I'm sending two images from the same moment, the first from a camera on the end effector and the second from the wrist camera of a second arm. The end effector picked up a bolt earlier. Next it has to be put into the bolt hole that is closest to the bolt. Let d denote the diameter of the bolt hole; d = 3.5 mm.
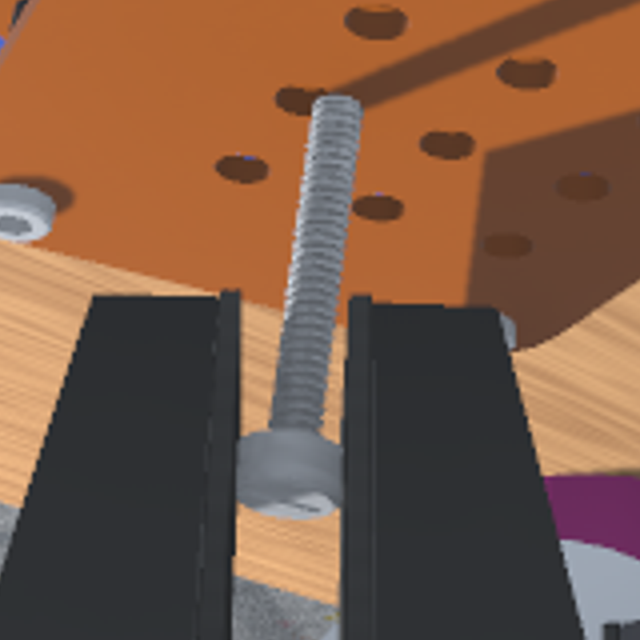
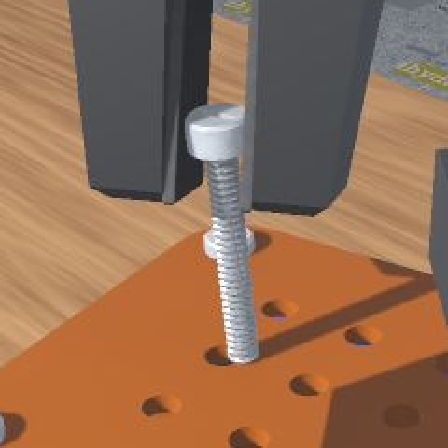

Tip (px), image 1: [338, 106]
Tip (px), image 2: [243, 355]
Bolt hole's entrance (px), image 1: [304, 100]
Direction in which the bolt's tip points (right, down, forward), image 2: [0.10, 0.92, 0.39]
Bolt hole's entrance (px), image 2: [223, 355]
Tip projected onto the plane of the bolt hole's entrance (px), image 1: [338, 103]
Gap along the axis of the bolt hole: 0.2 mm
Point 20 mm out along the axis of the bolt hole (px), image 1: [273, 423]
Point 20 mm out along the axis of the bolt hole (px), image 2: [209, 159]
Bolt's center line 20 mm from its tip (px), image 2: [221, 158]

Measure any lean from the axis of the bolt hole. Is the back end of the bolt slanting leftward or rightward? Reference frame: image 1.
It slants leftward.

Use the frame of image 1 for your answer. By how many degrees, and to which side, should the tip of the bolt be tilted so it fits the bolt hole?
2° to the left
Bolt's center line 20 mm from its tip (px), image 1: [295, 429]
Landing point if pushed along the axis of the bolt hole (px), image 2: [244, 357]

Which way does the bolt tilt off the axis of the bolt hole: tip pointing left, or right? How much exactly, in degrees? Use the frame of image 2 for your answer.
Right, 2°

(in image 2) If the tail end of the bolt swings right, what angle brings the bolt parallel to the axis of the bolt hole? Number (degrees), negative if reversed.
+2
